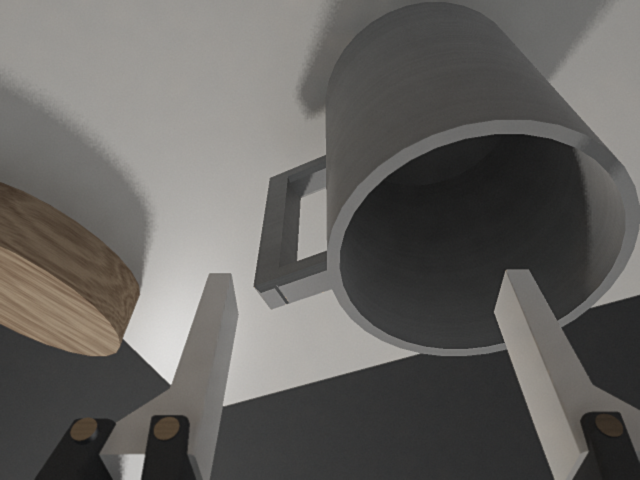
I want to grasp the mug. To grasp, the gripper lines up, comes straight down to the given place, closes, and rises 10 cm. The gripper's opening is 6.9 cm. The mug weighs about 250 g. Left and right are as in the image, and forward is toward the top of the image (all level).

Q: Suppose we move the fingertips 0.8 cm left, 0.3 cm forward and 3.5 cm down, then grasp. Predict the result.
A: It's held firmly, and lifts cleanly.

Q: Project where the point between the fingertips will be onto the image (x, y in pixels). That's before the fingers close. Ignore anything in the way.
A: [335, 207]
